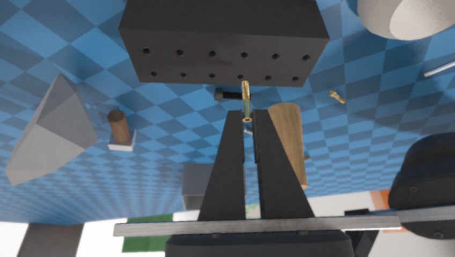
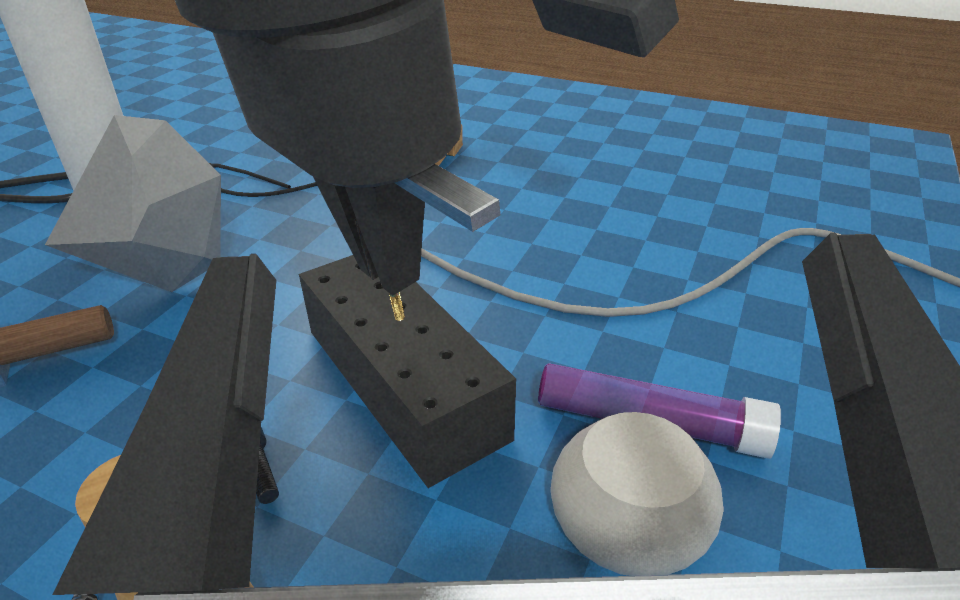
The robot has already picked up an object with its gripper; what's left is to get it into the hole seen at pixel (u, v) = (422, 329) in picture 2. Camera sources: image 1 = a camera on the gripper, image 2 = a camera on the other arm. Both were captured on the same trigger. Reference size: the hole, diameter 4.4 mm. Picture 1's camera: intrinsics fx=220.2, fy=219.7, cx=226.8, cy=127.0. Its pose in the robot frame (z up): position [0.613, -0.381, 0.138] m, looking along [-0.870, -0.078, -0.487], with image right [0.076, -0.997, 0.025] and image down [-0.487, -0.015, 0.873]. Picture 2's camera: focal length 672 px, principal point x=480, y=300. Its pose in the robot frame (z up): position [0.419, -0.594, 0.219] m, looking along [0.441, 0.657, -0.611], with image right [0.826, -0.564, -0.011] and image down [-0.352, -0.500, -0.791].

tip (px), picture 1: x=245, y=82
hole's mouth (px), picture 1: x=244, y=55
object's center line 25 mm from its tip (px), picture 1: x=247, y=119
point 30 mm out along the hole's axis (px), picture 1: x=247, y=95
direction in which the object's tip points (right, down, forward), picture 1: [-0.02, -0.92, 0.39]
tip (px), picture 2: x=400, y=317
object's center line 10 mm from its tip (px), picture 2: x=395, y=298
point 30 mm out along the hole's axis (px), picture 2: x=417, y=271
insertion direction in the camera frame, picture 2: [0.01, 0.79, 0.61]
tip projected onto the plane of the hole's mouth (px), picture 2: x=402, y=339
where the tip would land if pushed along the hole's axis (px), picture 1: x=243, y=68

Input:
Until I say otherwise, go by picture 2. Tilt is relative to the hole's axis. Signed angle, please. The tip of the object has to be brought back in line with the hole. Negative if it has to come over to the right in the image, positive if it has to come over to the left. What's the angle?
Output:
5°

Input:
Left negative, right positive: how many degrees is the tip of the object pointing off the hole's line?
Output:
5°

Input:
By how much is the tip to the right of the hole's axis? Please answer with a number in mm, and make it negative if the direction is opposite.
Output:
-8.5

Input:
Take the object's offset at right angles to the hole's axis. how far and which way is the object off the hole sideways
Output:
8.5 mm left

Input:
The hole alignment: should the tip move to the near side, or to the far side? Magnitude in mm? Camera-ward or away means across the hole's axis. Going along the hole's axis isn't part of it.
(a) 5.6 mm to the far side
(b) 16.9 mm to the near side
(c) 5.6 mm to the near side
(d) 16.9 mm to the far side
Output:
a

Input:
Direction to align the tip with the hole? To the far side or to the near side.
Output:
far side
